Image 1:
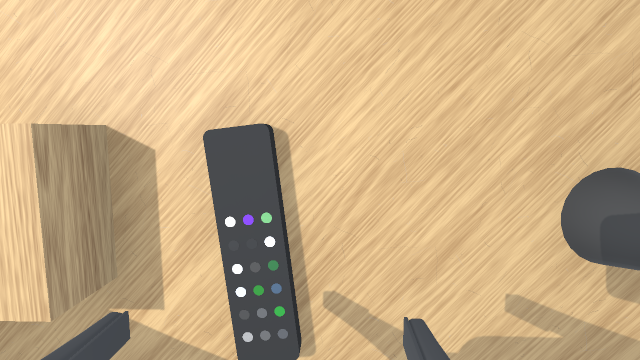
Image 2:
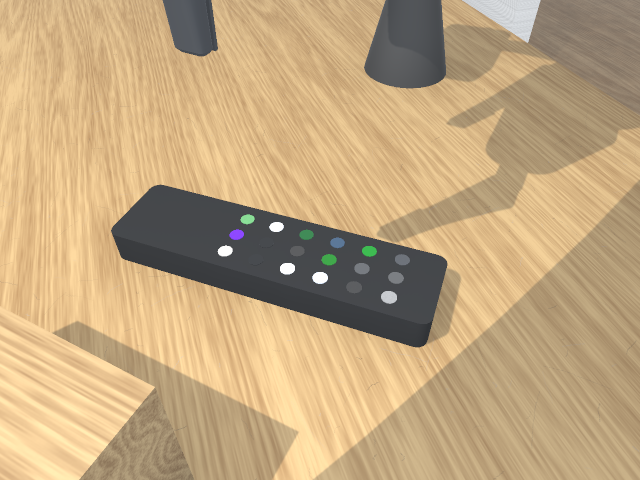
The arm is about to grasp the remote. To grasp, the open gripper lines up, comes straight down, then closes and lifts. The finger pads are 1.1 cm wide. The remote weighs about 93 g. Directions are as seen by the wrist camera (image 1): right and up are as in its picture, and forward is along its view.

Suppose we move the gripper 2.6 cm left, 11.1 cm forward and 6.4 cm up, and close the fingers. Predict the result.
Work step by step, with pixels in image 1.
Open fingertips: (173, 166) and (328, 167)
Their height above the table: 0.6 cm
Way in: clear.
The fingers overlap it by 1.1 cm from their tips.
Width at the pads: 4.3 cm
Once gripped, the pads press on it about 5° from head-on.
Weight: about 93 g
Center of mass: (255, 245), 5.3 cm horizontally from the middle of where it's gripped
The pads can hold that.
Answer: It's held firmly, and lifts cleanly.

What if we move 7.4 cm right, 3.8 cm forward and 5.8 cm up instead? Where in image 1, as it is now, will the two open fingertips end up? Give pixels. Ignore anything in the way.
(322, 174) and (543, 175)
